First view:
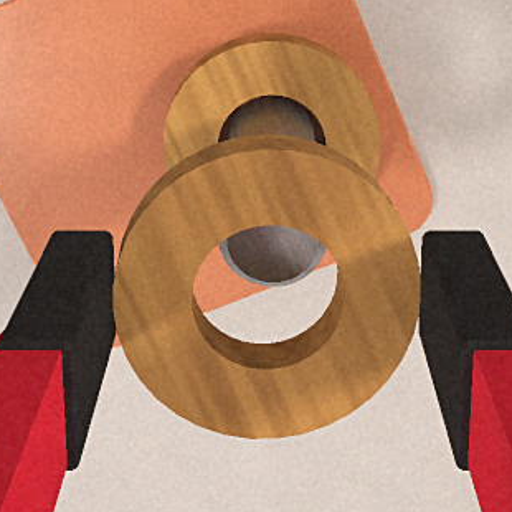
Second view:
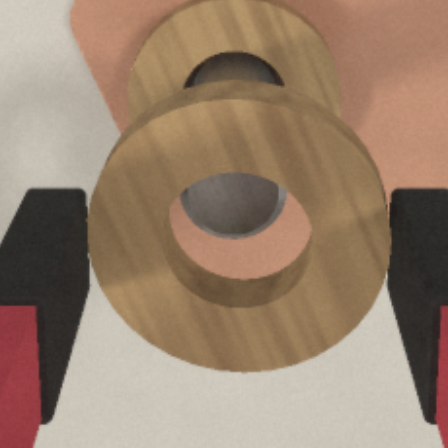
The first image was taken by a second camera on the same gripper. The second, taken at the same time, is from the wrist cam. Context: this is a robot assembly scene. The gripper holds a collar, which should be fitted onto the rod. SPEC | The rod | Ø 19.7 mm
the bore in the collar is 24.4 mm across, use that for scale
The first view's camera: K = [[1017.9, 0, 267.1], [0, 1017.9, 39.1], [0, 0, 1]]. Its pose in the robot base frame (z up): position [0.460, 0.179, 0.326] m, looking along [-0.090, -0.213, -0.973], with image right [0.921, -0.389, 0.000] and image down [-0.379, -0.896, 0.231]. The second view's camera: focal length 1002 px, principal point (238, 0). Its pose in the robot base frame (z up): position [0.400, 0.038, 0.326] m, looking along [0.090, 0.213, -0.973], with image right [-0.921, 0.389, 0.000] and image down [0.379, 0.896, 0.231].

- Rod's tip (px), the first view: (272, 240)
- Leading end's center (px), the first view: (264, 275)
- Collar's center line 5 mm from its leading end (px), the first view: (267, 288)
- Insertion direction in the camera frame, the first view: [0.00, -0.23, 0.97]
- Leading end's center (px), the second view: (241, 215)
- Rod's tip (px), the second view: (233, 193)
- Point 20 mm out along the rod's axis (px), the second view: (232, 245)
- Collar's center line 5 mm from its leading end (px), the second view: (238, 230)
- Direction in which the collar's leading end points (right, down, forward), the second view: [0.07, -0.28, 0.96]
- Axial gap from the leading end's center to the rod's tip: 11.4 mm
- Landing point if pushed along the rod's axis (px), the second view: (240, 187)
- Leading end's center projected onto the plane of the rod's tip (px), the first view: (265, 246)
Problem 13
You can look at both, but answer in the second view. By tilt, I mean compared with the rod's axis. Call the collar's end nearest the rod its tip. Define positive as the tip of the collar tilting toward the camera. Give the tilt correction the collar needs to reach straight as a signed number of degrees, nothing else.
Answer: -3
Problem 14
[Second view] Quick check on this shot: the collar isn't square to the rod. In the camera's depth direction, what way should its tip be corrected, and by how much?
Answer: Away from the camera, 3°
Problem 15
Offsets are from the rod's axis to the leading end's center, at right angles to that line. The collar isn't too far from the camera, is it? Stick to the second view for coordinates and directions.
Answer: No, it isn't.
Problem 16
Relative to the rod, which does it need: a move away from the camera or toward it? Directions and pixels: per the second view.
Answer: away
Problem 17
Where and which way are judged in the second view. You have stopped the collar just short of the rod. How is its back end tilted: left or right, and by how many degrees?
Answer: Left, 4°
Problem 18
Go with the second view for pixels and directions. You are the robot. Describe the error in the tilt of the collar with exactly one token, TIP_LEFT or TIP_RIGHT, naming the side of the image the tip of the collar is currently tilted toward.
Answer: TIP_RIGHT
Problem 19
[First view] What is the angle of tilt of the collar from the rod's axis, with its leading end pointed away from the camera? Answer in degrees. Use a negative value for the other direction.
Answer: 3
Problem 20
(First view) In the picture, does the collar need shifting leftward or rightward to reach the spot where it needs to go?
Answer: It needs shifting rightward.
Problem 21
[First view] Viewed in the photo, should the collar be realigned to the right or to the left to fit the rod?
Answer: Right
